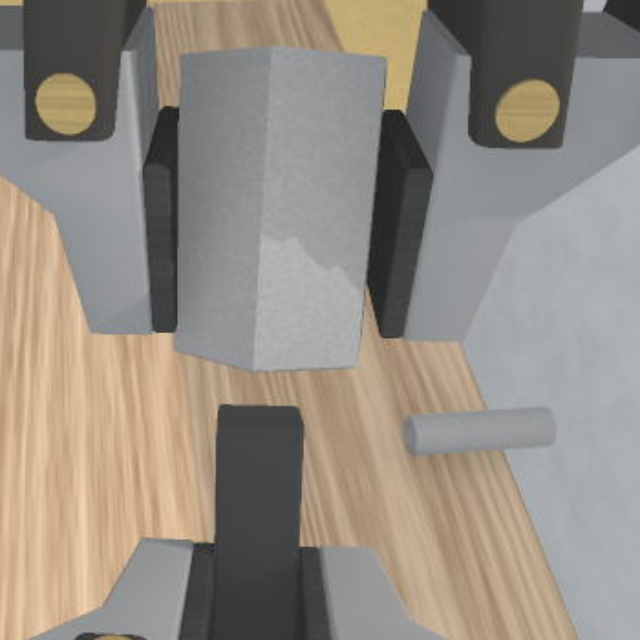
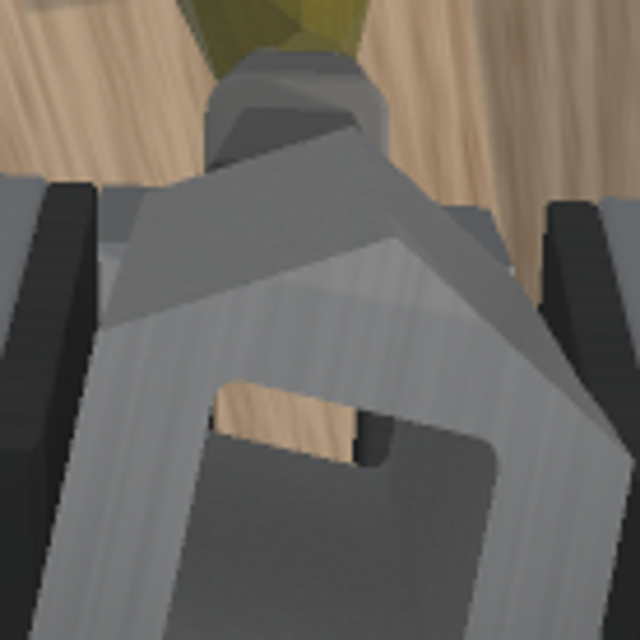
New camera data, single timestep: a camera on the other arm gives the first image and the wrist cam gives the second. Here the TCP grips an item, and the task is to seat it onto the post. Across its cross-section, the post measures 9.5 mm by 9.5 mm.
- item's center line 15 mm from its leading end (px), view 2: x=317, y=438

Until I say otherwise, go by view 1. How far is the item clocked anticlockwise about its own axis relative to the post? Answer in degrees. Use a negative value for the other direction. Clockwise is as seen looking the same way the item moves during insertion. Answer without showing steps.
-10.8
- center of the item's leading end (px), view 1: x=270, y=348
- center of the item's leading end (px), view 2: x=306, y=345
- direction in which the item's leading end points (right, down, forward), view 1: [-0.04, 0.96, 0.26]
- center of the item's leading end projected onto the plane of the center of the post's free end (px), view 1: x=267, y=423

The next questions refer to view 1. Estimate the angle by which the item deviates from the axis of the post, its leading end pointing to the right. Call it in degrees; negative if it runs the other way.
-1.7

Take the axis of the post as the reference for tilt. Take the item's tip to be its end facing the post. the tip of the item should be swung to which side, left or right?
right
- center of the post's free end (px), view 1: x=259, y=415

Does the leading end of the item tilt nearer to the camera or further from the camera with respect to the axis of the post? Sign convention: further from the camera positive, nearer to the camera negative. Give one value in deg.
3.7

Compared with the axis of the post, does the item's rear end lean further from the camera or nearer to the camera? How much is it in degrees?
3.7° nearer
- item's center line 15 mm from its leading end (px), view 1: x=279, y=204
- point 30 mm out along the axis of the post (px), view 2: x=287, y=363
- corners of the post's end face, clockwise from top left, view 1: x=218, y=404, x=298, y=406, x=305, y=428, x=216, y=426
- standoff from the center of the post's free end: 8.3 mm
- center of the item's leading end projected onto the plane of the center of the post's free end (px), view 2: x=306, y=316

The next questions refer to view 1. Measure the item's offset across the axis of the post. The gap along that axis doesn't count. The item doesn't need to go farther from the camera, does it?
Yes, it does.
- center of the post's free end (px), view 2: x=292, y=255
